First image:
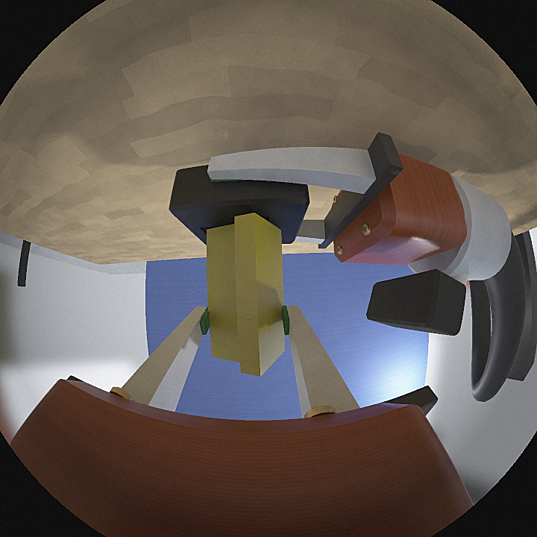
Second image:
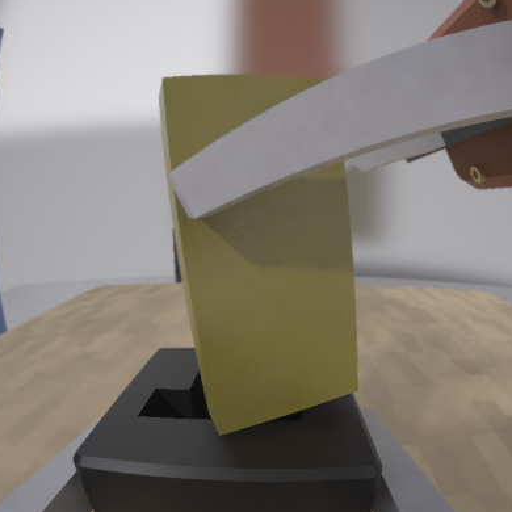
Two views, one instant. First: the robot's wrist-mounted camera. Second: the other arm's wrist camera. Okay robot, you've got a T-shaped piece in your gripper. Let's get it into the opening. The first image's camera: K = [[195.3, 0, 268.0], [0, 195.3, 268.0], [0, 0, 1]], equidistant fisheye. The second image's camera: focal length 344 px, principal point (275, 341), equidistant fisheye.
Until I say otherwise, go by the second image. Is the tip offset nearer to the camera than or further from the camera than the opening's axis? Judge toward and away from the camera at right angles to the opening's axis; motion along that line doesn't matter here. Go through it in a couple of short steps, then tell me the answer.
The second image: tip at (266, 382), opening at (227, 381)
The first image: tip at (240, 227), opening at (236, 231)
Let g be the gap along the axis, d the offset away from the second image's camera, and s the offset to the right in the second image
s ≈ 8.7 mm
In the second image it looks -0.8 mm out along the axis: 0.9 g + 0.44 d - 0.03 s = -0.8
In the first image it looks 1.7 mm across the axis (right is positive): -0.96 d - 0.26 s = 1.7
Solving: g = 1.4 mm, d = -4.1 mm
Final answer: nearer
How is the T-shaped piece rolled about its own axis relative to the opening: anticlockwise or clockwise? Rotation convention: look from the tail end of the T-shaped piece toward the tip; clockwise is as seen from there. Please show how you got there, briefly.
Across its tip, its midline runs from (203, 400) to (323, 366)
Matched to the opening, that would run from (203, 388) to (331, 376)
So it's rolled about 22° anticlockwise
Final answer: anticlockwise
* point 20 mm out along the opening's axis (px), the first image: (235, 272)
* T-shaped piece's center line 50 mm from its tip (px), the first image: (243, 340)
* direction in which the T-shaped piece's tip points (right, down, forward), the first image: [-0.03, -1.00, 0.05]
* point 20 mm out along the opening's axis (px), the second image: (223, 296)
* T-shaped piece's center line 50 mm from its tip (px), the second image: (235, 142)
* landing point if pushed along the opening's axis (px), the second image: (266, 388)
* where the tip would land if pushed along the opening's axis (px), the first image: (240, 224)
